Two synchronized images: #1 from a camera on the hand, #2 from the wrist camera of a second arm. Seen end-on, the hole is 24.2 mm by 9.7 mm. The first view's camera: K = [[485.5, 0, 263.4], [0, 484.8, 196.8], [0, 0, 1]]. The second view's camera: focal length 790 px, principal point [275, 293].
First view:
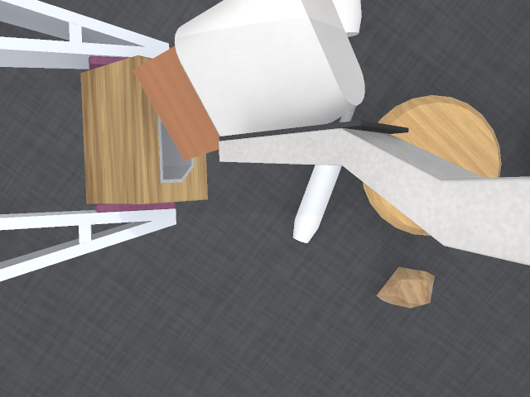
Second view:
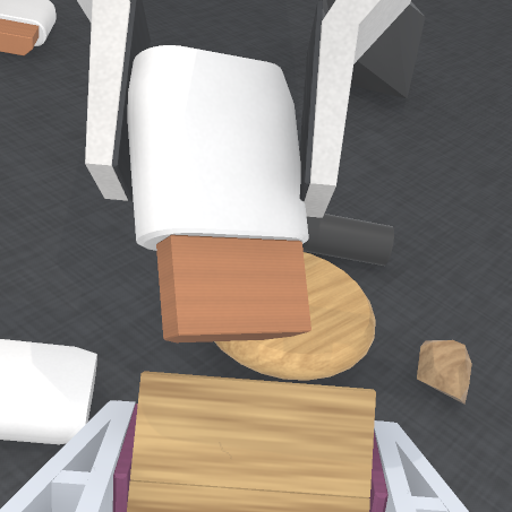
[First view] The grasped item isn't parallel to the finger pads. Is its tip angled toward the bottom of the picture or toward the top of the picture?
down
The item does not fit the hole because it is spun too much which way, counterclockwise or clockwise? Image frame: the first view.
counterclockwise
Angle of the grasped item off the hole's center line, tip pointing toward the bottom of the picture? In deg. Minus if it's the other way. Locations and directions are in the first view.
10
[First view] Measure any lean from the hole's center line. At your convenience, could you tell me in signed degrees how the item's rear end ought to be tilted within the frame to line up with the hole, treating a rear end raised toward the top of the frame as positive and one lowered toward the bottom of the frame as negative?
-10°
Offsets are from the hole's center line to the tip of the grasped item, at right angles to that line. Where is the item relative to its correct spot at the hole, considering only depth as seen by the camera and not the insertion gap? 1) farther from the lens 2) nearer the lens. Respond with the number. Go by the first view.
2
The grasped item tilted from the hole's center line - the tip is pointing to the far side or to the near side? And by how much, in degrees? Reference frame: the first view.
near side, 3 degrees
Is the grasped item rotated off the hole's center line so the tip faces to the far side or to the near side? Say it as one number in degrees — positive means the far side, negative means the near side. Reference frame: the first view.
-3
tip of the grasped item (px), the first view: [170, 109]
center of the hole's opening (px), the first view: [176, 132]
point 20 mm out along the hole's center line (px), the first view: [232, 124]
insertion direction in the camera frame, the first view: [-0.77, 0.00, 0.63]
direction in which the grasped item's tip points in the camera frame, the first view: [-0.76, 0.18, 0.62]
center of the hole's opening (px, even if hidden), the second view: [257, 383]
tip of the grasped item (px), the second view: [234, 337]
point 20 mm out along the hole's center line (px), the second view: [266, 265]
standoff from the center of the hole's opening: 7 mm
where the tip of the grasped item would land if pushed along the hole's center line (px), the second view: [231, 379]
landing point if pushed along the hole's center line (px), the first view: [153, 113]
